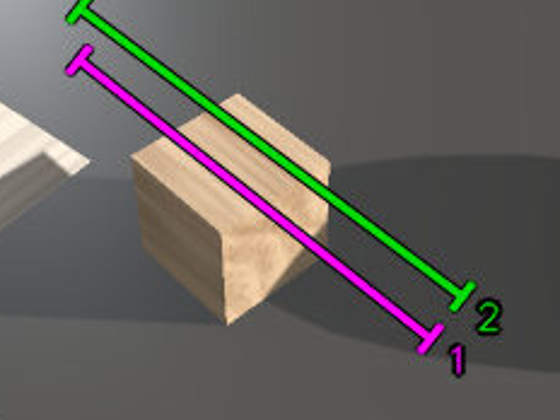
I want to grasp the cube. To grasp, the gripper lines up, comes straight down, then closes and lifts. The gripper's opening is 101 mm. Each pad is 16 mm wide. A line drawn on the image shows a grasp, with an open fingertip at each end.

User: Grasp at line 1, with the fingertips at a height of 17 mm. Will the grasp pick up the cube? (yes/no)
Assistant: yes
